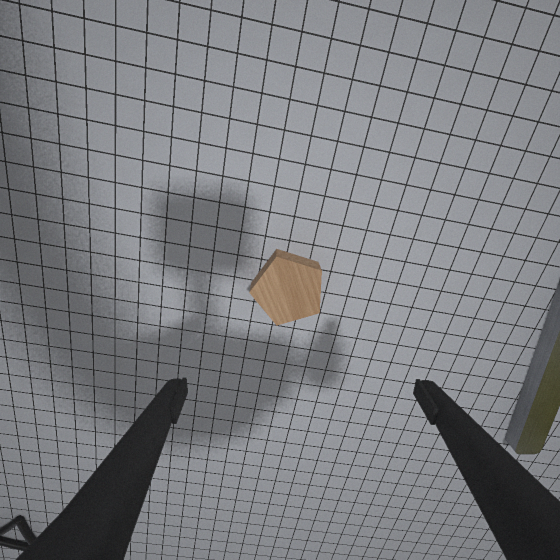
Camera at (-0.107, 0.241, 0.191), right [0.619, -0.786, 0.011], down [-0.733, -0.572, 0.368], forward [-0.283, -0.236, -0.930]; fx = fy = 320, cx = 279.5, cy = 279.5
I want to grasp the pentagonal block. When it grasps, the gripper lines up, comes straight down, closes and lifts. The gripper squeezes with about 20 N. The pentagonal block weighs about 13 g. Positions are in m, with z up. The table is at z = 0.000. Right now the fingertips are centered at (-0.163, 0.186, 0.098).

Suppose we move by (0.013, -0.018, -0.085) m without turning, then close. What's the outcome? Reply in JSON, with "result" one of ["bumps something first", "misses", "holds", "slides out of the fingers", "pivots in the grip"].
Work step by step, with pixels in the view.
Open fingertips: (261, 291) and (394, 292)
Their height above the table: 0.012 m
Way in: a finger hits the pentagonal block at (260, 298).
Answer: {"result": "bumps something first"}
